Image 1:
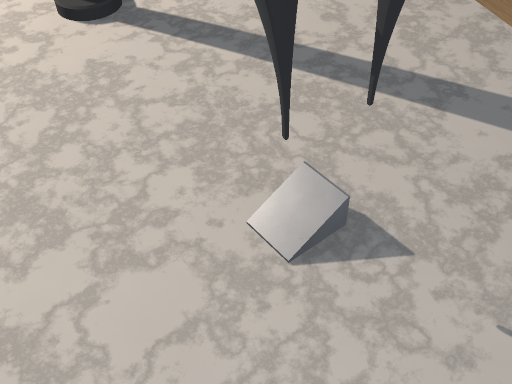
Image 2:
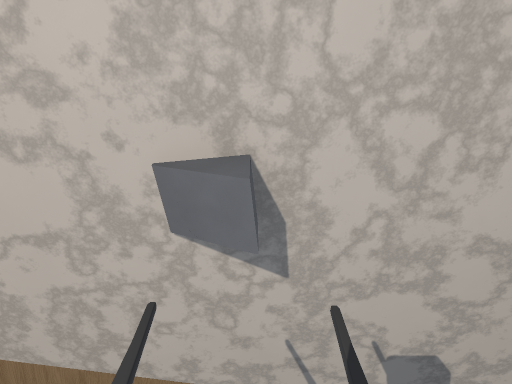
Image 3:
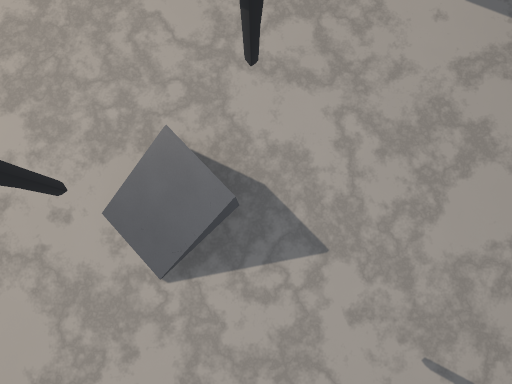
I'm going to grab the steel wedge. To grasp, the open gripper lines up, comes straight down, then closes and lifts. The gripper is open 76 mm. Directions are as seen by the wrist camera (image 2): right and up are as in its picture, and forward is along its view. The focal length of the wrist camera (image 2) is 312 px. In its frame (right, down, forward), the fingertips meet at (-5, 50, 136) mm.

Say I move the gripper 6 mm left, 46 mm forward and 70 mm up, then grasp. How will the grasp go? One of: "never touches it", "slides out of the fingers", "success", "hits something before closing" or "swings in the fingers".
never touches it

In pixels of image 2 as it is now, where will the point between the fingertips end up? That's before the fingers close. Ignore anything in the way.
(237, 157)

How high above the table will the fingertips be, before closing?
25 mm
